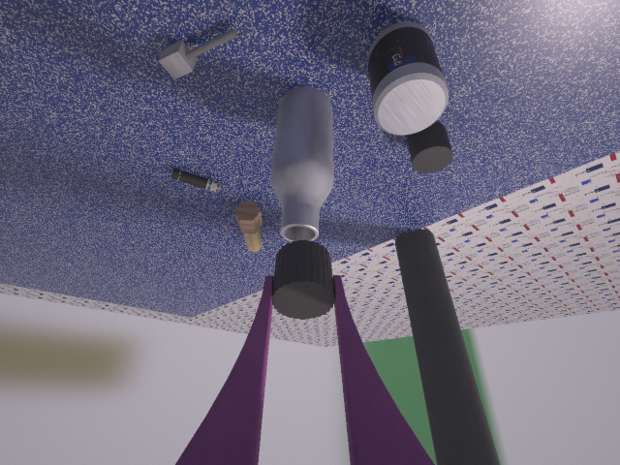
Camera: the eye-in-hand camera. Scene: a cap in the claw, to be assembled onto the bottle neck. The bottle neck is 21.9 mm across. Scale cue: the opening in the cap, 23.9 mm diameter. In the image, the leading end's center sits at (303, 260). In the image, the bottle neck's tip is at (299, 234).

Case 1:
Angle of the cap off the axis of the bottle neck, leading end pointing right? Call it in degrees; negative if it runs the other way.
-2
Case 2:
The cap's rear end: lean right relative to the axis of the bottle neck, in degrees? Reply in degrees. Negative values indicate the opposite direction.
2
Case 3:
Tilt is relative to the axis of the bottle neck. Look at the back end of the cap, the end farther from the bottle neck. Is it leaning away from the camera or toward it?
Toward it
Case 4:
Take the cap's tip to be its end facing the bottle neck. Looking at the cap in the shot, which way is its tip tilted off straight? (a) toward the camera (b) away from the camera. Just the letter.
b
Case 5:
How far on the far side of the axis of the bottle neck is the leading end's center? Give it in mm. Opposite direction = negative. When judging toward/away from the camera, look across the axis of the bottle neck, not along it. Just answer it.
-2.0
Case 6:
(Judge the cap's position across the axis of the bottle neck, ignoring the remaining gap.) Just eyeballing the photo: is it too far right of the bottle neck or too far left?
It's too far right.
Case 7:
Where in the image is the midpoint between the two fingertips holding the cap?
(303, 280)
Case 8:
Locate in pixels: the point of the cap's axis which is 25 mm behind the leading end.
(303, 298)
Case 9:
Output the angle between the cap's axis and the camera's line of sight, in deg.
46°
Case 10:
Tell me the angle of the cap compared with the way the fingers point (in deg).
0°
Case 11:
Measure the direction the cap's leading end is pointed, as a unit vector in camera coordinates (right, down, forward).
[-0.02, -0.65, 0.76]
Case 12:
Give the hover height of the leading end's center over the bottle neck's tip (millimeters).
16.8 mm
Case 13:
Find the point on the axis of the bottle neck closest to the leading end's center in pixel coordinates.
(298, 261)
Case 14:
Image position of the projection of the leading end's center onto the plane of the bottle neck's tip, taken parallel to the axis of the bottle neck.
(304, 232)
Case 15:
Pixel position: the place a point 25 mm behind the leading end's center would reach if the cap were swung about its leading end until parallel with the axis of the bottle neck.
(301, 306)
